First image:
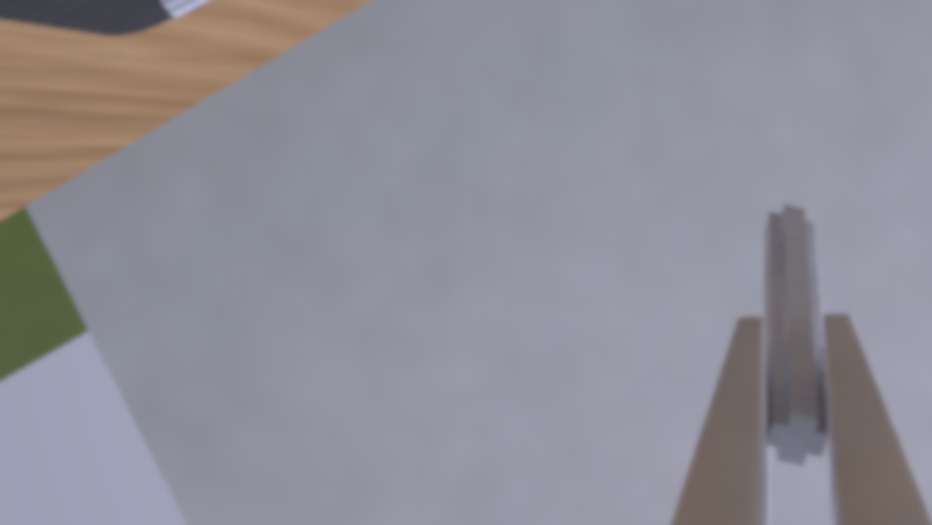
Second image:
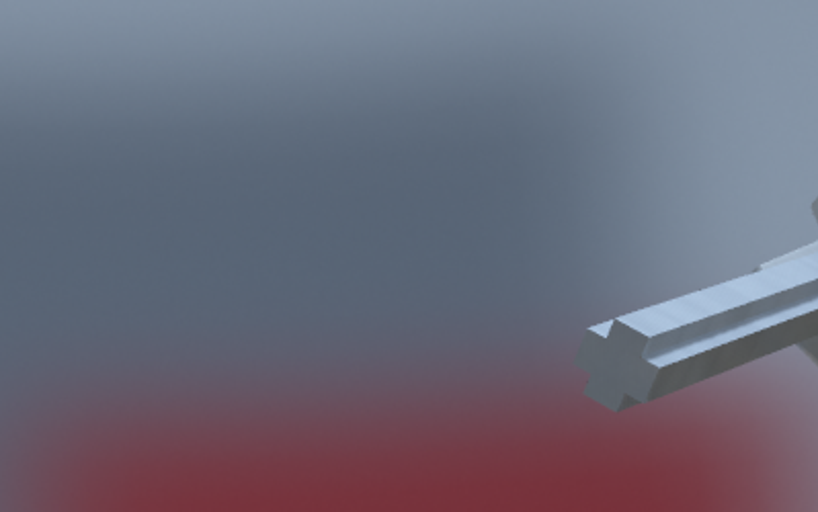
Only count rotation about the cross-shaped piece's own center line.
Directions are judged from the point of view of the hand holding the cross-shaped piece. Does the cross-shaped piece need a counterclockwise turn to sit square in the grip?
yes
